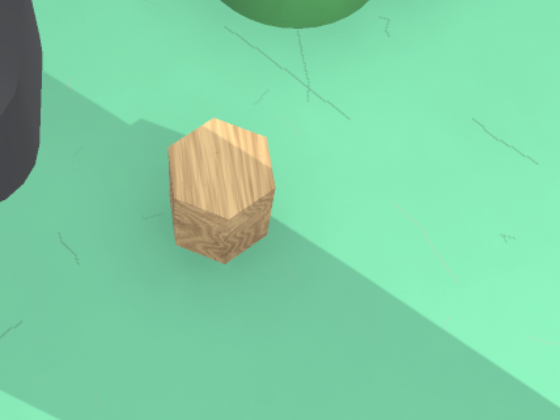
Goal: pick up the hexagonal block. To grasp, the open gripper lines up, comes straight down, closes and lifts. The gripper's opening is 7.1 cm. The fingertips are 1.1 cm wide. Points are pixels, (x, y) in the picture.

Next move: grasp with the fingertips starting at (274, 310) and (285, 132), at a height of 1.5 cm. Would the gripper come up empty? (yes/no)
yes
